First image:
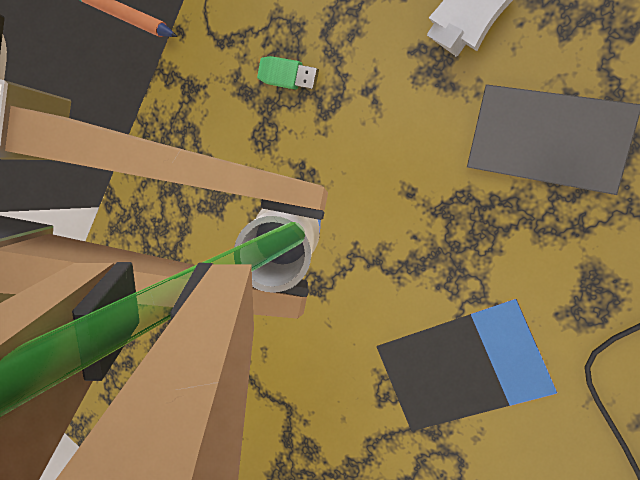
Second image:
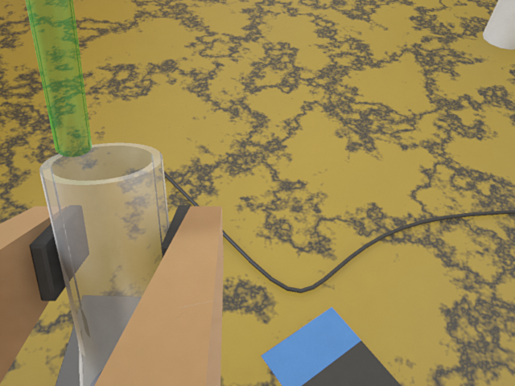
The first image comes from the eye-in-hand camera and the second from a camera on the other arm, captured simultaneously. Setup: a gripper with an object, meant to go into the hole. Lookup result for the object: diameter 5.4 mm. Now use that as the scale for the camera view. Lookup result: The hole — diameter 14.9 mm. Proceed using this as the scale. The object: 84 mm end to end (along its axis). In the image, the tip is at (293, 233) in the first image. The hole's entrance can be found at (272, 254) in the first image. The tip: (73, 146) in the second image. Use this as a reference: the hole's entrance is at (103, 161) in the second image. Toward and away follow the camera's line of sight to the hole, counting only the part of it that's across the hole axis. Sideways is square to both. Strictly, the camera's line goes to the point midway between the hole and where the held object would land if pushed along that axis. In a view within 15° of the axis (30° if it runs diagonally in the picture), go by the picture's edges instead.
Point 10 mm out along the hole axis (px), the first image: (267, 261)
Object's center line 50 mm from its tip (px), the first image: (161, 301)
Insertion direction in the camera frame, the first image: [0.01, -0.13, 0.99]
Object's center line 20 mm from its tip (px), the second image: (53, 23)
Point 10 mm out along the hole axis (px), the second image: (92, 95)
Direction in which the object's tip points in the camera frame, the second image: [-0.15, 0.73, 0.67]
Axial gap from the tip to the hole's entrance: 1.0 mm
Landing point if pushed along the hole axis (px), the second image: (75, 152)
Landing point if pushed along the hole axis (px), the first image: (294, 233)
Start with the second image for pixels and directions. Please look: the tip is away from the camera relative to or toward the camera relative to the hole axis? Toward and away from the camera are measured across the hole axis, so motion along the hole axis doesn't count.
Away
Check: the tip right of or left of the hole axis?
Left
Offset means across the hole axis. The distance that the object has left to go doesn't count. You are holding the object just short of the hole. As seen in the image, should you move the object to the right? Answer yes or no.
Yes
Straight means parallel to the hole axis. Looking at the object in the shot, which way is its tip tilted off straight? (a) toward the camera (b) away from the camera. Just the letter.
b
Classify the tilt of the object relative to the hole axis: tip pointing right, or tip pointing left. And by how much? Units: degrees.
Left, 1°
